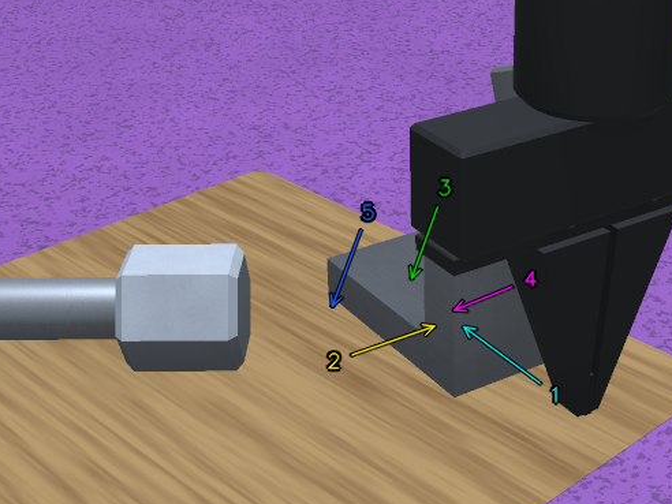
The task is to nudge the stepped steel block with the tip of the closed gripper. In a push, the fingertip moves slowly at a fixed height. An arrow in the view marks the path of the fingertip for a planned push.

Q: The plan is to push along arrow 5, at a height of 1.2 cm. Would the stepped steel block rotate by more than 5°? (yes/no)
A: yes
